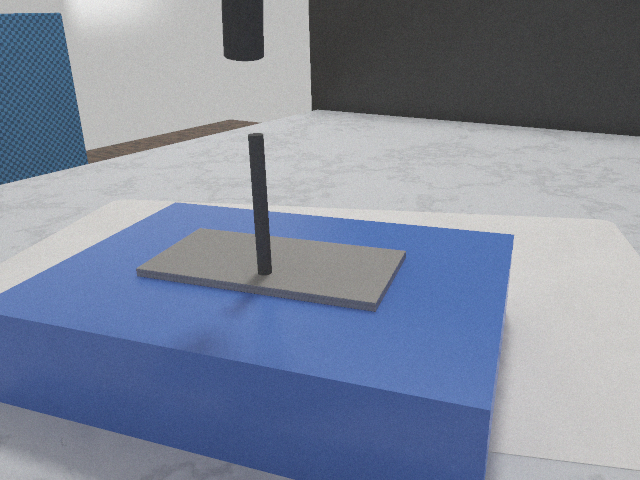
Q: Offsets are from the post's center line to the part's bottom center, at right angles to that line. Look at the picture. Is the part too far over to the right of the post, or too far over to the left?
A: left
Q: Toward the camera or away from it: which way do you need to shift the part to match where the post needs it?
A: Away
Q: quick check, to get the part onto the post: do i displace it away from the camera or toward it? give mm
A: away from the camera, 3.1 mm
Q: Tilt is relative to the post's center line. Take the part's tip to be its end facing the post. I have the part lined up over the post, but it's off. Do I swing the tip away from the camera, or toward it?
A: Toward the camera.
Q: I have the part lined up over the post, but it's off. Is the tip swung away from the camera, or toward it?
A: Away from the camera.
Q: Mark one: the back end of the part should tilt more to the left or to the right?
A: left
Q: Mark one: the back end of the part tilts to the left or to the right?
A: right
